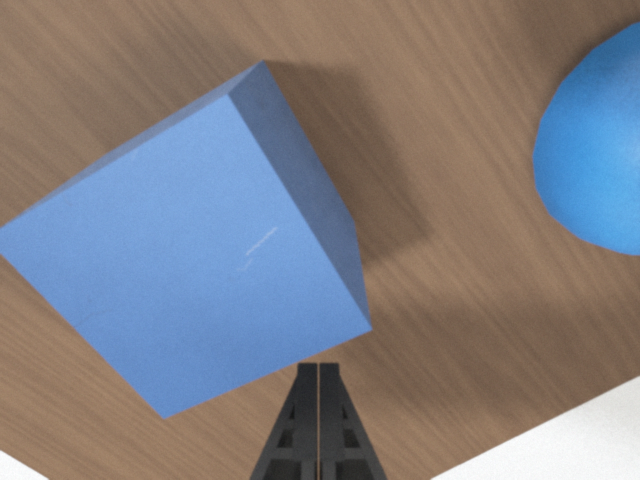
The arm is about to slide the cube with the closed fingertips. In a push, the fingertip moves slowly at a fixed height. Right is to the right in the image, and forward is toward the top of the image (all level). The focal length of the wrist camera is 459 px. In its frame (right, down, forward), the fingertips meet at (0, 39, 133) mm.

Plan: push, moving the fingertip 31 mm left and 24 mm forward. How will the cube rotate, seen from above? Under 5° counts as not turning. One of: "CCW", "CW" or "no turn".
CW

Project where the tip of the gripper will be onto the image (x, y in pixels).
(202, 307)

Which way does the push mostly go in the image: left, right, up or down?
left

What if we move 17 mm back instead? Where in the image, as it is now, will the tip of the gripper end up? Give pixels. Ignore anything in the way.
(318, 416)

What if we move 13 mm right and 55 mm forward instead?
(372, 196)

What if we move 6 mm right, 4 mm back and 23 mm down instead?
(334, 335)

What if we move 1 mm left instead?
(316, 375)

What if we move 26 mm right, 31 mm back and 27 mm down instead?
(388, 386)

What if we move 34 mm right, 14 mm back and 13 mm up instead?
(440, 447)
